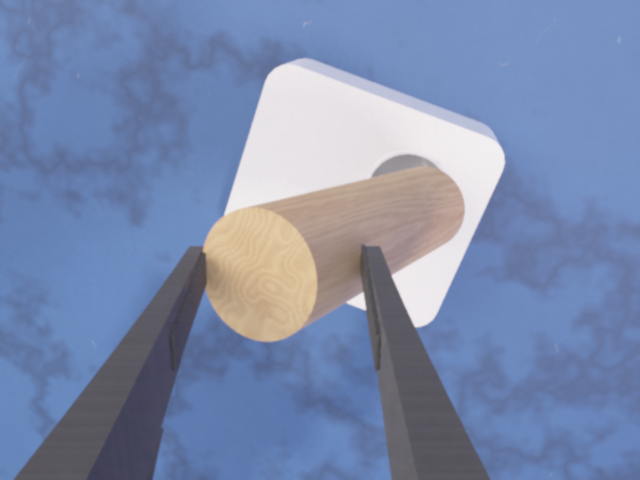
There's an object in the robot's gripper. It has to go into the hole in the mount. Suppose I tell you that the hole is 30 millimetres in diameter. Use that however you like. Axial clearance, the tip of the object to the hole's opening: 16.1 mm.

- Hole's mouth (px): x=407, y=193
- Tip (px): x=424, y=207
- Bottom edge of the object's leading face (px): x=420, y=248
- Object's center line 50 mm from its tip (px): x=365, y=231
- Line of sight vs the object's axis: 21°
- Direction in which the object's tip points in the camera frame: [0.47, -0.18, 0.87]
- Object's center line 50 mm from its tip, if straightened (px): x=422, y=257
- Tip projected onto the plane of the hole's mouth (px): x=424, y=196

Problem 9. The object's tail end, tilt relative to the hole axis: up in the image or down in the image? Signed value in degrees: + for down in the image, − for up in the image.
-7

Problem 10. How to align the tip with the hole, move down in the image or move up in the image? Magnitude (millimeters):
Up, 0.6 mm

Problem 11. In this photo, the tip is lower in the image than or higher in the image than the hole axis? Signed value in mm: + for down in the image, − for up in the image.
0.6

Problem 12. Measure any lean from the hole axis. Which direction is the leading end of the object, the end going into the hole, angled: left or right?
right

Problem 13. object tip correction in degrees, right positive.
-19
